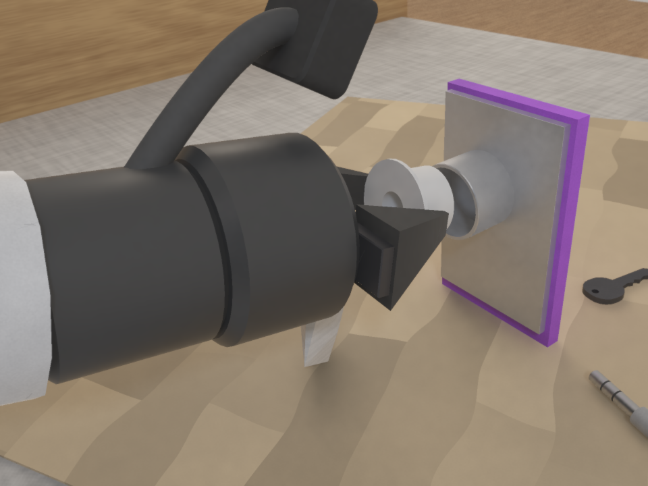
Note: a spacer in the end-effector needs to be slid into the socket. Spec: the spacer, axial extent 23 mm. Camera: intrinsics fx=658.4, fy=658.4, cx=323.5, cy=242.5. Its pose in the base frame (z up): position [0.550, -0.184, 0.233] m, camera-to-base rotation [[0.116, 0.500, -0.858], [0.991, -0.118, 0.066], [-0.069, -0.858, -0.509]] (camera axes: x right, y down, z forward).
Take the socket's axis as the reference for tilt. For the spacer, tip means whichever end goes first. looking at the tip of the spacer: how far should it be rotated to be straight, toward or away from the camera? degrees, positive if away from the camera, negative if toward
-3°
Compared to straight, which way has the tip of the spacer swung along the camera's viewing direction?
Away from the camera
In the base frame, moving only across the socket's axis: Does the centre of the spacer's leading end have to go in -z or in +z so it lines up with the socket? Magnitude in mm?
5.9 mm -z
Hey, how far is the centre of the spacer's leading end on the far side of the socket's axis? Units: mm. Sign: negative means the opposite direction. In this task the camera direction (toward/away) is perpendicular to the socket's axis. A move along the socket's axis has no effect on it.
-3.7
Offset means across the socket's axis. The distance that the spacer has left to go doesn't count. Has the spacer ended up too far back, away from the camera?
No
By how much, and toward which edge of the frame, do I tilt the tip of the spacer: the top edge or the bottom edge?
9° toward the top edge
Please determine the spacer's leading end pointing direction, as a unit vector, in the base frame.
[-0.43, 0.89, -0.15]
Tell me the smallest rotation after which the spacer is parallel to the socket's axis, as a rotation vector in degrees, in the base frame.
[7, 4, 3]
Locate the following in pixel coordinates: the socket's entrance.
(448, 202)
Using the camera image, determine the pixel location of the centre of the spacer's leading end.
(429, 200)
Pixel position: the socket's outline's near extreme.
(471, 193)
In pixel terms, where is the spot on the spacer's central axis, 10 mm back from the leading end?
(413, 204)
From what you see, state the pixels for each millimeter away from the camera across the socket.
1.3
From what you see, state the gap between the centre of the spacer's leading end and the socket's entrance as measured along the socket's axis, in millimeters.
13.2
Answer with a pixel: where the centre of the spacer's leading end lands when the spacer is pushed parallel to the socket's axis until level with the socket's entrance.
(449, 192)
